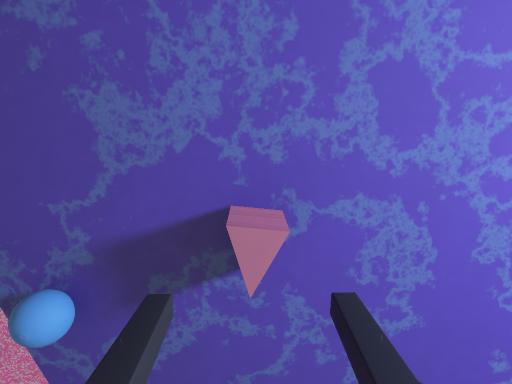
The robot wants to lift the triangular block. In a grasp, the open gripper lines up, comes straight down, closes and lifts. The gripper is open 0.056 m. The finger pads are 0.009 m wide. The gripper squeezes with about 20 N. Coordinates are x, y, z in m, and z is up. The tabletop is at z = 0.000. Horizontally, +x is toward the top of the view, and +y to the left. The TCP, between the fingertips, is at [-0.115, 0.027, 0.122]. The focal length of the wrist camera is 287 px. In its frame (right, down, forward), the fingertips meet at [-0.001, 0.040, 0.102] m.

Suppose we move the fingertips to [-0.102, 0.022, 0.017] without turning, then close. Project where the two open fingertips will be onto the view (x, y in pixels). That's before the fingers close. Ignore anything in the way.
[217, 196] and [297, 196]

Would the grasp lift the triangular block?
No

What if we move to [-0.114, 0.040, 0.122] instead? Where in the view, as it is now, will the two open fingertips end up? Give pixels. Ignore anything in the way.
[134, 303] and [292, 302]

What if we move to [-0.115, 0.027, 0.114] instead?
[178, 292] and [325, 291]
